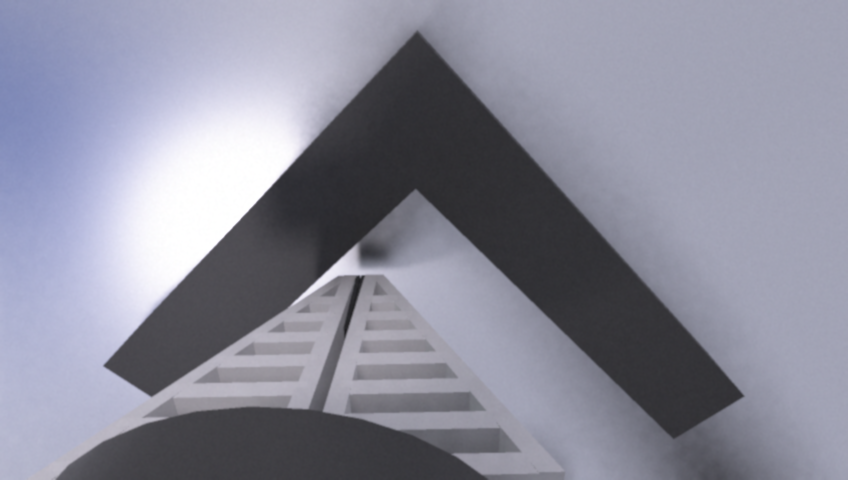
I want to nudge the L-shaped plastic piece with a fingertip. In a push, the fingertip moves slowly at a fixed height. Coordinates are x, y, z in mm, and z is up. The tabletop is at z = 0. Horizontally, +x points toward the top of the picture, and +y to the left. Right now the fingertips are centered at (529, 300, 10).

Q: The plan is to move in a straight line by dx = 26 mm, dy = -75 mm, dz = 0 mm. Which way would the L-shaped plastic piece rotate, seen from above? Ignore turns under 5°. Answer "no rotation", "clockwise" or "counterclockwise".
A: no rotation

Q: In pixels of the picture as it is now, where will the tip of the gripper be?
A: (648, 196)
